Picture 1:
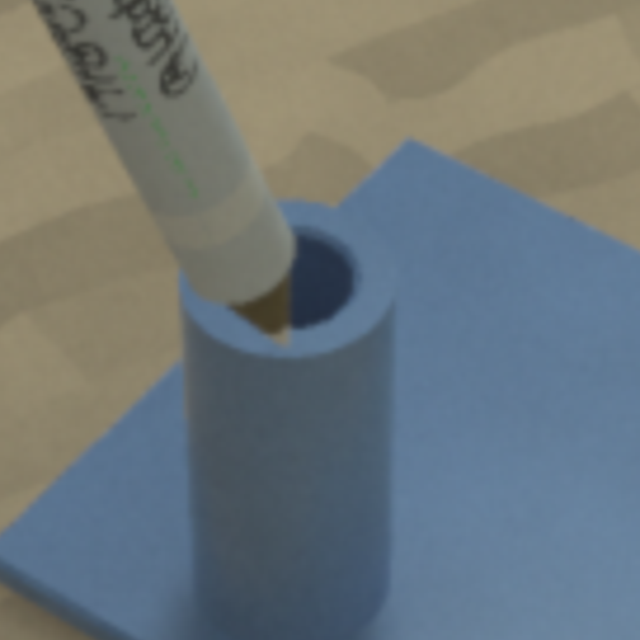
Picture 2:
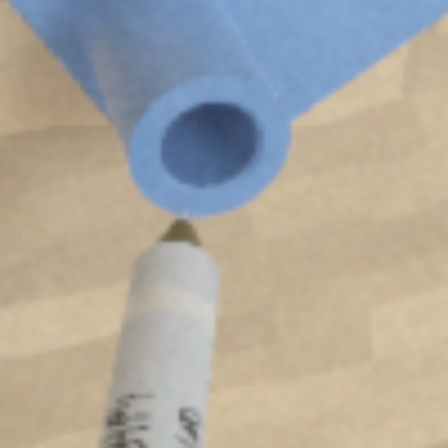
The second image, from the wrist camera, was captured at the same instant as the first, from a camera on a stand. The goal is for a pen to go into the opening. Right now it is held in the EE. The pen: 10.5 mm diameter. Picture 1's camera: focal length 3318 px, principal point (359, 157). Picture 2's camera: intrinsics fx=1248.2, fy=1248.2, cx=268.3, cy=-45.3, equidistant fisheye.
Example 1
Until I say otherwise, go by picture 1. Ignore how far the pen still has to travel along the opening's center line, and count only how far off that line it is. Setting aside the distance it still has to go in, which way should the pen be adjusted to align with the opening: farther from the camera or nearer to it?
Farther
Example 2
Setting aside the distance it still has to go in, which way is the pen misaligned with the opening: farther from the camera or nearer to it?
Nearer
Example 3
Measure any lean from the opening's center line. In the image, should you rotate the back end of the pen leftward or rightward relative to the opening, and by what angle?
Rightward, 18°
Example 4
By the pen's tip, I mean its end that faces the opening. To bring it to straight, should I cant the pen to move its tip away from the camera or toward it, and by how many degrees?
Tip toward the camera, 5°
